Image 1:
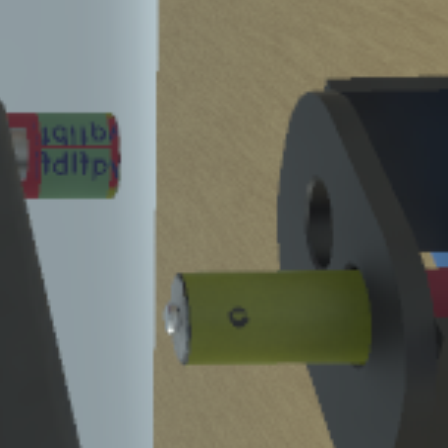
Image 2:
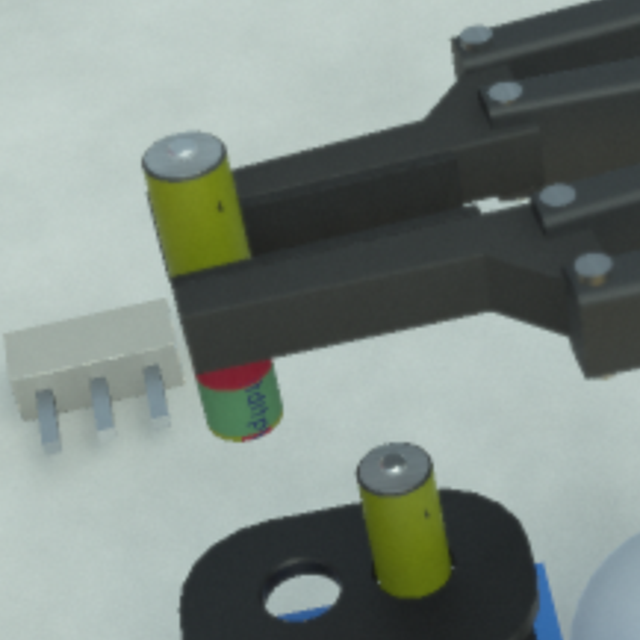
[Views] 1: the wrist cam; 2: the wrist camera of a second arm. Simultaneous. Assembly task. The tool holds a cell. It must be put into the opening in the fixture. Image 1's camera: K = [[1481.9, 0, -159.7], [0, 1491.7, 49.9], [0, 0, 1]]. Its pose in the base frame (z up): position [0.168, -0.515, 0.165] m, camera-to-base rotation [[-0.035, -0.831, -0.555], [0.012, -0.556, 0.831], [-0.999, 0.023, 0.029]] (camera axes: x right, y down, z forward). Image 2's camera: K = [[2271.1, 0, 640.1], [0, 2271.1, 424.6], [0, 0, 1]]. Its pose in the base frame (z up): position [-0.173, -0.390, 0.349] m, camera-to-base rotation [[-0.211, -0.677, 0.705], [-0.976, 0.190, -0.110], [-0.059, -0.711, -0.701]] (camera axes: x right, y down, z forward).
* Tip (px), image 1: [114, 155]
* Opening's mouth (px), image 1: [318, 223]
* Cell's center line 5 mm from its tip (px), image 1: [73, 155]
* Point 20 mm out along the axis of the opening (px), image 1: [155, 227]
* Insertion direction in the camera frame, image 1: [1.00, -0.02, -0.03]
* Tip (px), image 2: [245, 417]
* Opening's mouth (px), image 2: [300, 588]
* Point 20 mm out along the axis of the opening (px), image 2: [276, 490]
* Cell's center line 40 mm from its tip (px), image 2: [189, 180]
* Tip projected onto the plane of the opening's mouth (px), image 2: [277, 543]
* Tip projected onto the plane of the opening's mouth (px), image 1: [324, 150]
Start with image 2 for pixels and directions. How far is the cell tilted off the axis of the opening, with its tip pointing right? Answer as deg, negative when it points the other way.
-1
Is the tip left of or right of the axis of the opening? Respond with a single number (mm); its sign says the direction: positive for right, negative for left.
-1.6
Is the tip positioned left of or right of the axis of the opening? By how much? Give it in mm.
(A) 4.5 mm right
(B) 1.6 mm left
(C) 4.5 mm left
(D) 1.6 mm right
B
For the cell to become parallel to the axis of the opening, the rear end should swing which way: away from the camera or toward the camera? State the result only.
Toward
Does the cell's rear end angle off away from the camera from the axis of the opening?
Yes
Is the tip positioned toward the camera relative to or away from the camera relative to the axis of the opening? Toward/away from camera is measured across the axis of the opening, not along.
Away
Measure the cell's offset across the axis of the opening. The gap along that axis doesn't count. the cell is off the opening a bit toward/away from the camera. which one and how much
away, 9.6 mm
